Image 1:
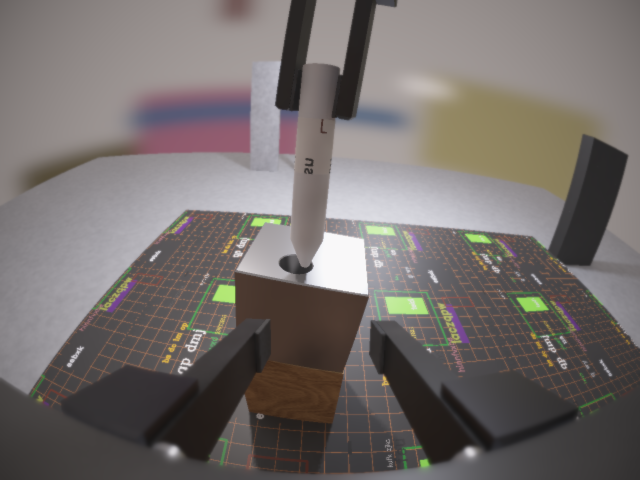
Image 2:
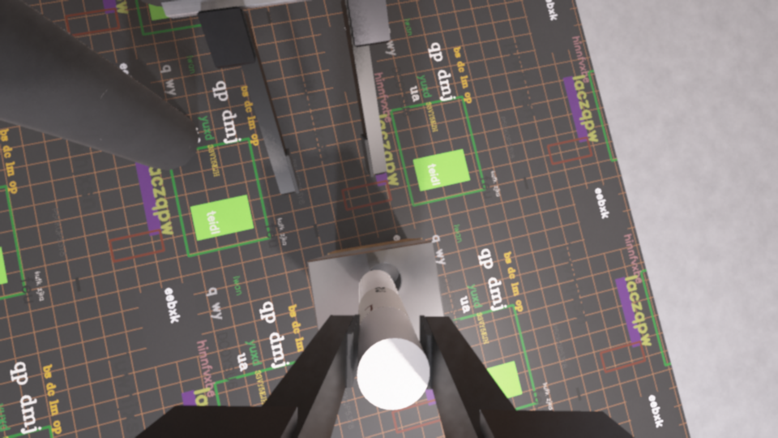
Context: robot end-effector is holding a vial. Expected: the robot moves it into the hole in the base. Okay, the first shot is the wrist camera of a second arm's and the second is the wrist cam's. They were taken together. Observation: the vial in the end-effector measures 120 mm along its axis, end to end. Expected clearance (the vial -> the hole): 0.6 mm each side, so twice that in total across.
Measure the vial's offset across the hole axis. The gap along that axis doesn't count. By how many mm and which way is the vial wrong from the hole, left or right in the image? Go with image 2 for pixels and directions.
5.8 mm left
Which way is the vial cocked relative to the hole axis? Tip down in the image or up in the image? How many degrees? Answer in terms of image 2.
Up, 5.1°
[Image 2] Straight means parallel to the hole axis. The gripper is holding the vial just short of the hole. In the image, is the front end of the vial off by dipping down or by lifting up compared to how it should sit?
up
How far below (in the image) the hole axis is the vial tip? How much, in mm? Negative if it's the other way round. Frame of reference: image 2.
0.0
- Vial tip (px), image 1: (304, 265)
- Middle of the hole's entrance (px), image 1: (296, 263)
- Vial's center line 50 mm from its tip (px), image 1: (310, 188)
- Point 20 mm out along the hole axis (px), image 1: (299, 236)
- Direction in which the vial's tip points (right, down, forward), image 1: [-0.09, 0.92, 0.38]
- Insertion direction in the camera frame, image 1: [-0.15, 0.87, 0.47]
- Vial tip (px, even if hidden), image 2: (375, 280)
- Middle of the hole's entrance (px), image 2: (384, 280)
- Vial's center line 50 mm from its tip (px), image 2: (379, 303)
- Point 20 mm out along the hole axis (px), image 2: (383, 284)
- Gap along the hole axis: 0.5 mm
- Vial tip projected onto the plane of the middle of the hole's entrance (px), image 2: (375, 280)
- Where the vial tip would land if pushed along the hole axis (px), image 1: (304, 266)
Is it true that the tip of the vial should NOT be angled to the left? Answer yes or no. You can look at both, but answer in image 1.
no
